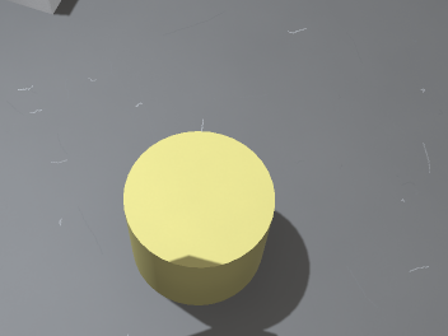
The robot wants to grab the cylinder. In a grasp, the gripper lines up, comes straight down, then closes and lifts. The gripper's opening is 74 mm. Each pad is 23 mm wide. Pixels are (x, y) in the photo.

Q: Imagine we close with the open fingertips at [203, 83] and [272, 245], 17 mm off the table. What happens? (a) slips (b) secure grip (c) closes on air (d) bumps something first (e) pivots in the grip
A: d
